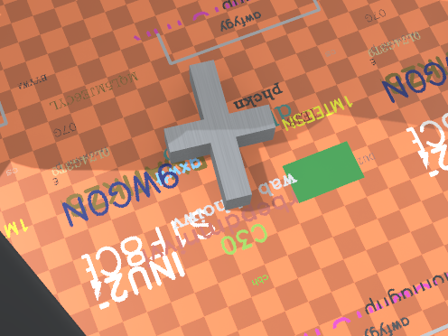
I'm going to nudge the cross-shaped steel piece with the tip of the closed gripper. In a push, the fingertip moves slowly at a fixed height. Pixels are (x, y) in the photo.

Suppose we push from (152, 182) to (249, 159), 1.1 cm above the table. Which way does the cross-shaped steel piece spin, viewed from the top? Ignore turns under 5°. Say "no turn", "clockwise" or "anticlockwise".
anticlockwise

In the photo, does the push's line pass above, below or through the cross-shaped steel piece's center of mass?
Below it

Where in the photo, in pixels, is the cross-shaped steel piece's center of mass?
(219, 134)

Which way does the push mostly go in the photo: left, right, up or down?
right
